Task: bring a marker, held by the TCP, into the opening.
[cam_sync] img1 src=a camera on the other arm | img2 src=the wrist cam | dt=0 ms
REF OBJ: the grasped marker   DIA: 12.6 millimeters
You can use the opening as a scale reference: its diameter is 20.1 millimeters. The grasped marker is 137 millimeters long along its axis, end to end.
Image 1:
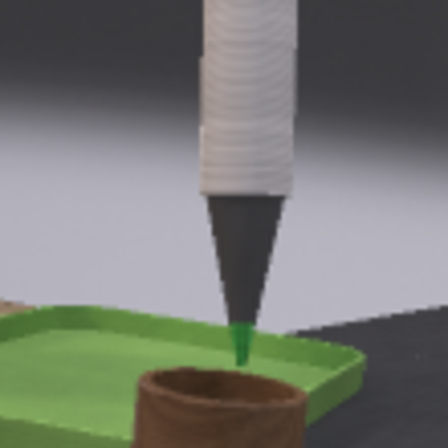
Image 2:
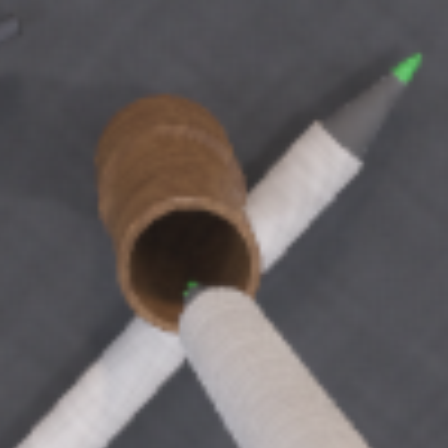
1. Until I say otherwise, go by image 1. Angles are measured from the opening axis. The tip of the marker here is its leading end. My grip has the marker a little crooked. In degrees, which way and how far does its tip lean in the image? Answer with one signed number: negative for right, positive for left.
-6°

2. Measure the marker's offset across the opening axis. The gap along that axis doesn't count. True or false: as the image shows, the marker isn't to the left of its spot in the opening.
True

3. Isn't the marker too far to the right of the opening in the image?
Yes

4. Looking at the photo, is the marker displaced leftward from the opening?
No

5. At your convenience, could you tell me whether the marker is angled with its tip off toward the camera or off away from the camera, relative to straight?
Toward

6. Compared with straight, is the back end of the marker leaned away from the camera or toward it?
Away from the camera
